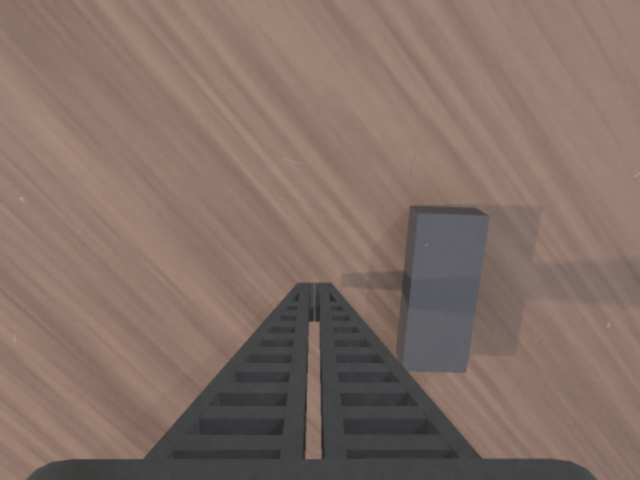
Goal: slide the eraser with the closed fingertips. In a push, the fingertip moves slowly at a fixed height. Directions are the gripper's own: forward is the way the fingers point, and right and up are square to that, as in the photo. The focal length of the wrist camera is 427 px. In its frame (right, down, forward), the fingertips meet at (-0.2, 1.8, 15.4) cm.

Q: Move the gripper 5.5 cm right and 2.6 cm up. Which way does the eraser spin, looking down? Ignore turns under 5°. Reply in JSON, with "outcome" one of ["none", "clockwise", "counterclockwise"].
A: {"outcome": "clockwise"}
